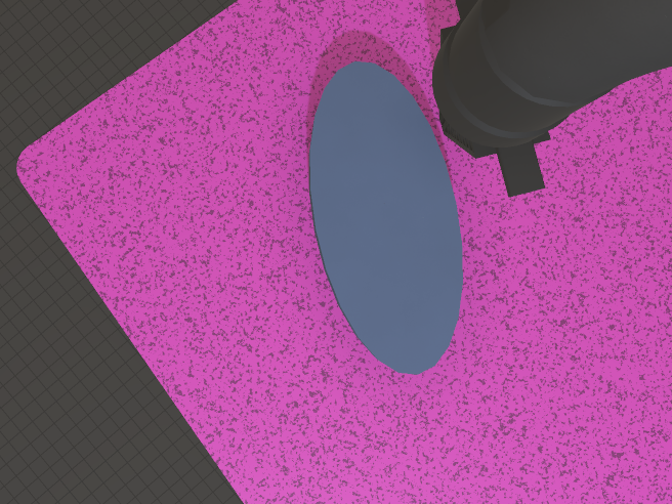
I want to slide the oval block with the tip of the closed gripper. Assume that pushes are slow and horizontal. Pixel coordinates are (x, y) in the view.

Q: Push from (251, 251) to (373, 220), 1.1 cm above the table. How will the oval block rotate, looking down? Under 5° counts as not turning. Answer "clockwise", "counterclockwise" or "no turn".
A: no turn
